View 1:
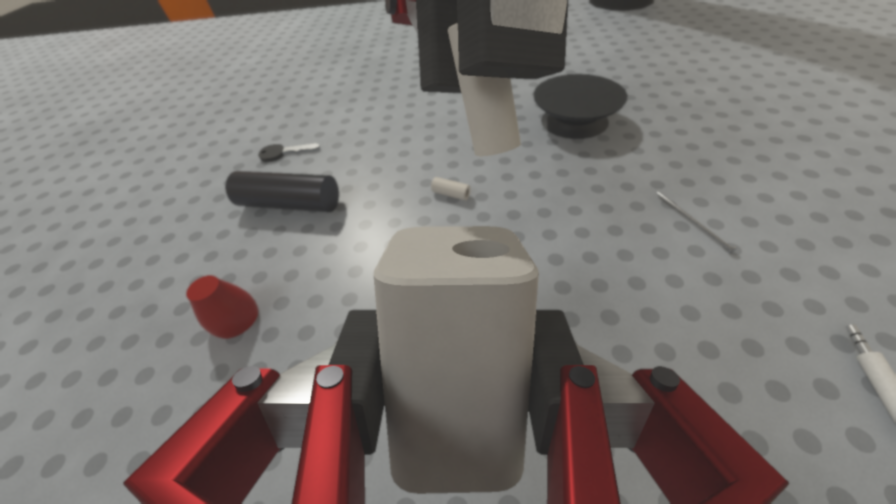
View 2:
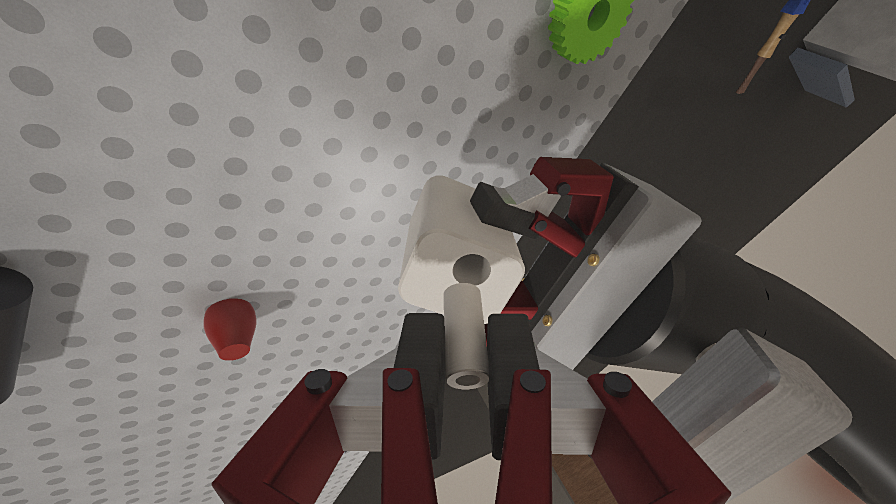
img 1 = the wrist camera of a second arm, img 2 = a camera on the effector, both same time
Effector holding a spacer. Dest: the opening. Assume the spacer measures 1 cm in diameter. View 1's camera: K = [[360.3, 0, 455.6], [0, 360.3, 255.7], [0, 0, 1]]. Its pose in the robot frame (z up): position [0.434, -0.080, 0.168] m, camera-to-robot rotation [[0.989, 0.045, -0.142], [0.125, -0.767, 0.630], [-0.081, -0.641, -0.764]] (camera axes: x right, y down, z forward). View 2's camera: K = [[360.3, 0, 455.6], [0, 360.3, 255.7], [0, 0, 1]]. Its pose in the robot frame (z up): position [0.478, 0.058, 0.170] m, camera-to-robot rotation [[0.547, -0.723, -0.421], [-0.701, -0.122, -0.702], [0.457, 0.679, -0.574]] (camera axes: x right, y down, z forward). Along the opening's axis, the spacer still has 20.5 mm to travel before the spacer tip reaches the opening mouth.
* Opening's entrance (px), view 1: (480, 248)
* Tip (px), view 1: (497, 149)
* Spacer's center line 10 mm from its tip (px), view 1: (488, 99)
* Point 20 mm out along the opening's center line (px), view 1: (482, 153)
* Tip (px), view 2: (462, 294)
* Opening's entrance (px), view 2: (471, 270)
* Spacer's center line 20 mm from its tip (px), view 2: (466, 364)
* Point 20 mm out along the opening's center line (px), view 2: (476, 310)
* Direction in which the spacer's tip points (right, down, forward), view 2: [-0.04, -0.73, 0.69]
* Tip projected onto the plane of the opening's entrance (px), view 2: (459, 255)
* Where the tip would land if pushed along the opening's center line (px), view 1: (494, 240)

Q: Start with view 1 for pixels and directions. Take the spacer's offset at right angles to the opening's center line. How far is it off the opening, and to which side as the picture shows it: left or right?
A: 3.1 mm to the right

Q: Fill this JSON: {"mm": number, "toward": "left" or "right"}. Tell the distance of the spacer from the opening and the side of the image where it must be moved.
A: {"mm": 3.1, "toward": "left"}

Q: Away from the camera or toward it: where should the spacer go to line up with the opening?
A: Toward it

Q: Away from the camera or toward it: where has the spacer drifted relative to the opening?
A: Away from it

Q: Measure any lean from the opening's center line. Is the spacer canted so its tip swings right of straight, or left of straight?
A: Right

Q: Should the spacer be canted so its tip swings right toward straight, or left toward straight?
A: Left

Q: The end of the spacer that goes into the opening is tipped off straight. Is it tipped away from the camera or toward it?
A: away
